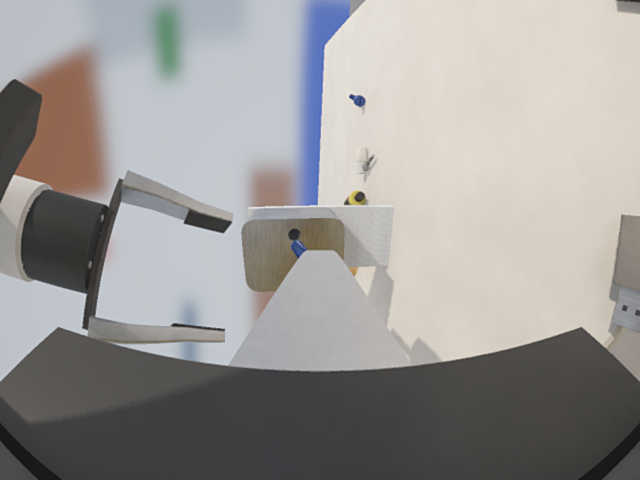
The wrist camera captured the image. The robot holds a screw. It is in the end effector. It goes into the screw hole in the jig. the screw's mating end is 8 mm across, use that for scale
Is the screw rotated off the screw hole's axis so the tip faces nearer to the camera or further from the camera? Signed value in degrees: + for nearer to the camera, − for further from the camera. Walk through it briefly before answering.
Tip at (296, 245)
10 mm back along its center line: (300, 251)
If it were straight, that would be at (297, 251)
The difference has a component of 0.5 px further from the camera
At about 1.5 px/mm, that's 0.5 / 1.5 = 0.3 mm
Its rear end leans asin(0.3 / 10) = 2° that way, so its tip points nearer to the camera
So: 2

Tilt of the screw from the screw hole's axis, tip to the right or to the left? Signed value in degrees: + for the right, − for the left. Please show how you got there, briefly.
Tip at (296, 245)
10 mm back along its center line: (300, 251)
If it were straight, that would be at (297, 251)
The difference has a component of 3.3 px to the right
At about 1.61 px/mm, that's 3.3 / 1.61 = 2.0 mm
Its rear end leans asin(2.0 / 10) = 12° that way, so its tip points to the left
So: -12

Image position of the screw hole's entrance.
(294, 234)

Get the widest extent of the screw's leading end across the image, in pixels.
12

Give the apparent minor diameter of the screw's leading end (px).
11

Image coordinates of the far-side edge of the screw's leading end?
(297, 251)

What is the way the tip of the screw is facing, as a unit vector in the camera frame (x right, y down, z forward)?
[-0.32, -0.32, 0.89]

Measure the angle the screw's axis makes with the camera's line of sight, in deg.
25

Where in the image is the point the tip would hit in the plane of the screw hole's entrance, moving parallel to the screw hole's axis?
(295, 234)
